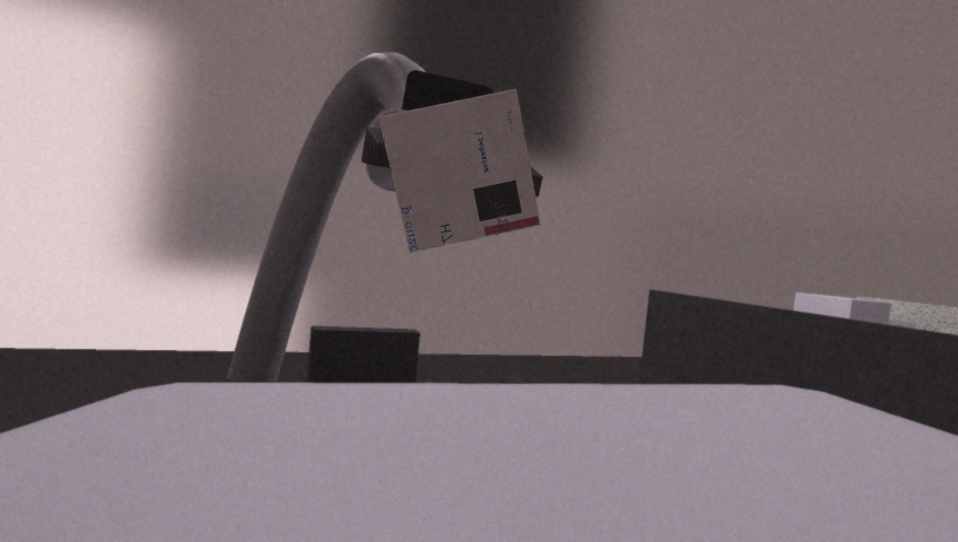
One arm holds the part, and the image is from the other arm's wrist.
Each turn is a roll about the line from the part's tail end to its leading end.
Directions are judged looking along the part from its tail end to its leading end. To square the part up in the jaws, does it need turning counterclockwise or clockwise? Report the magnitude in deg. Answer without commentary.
22.6 degrees counterclockwise
